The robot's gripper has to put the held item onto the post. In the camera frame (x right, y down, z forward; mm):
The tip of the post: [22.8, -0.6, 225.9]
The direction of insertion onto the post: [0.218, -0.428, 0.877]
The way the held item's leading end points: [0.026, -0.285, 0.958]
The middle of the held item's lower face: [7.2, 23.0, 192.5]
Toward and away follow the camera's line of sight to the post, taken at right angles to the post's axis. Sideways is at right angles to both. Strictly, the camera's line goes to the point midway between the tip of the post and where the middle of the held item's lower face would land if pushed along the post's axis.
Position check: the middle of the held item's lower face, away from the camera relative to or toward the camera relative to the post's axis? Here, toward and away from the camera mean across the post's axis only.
away
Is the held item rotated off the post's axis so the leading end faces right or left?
left
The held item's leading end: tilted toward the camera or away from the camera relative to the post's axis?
away
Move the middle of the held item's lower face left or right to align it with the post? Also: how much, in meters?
right, 0.0047 m
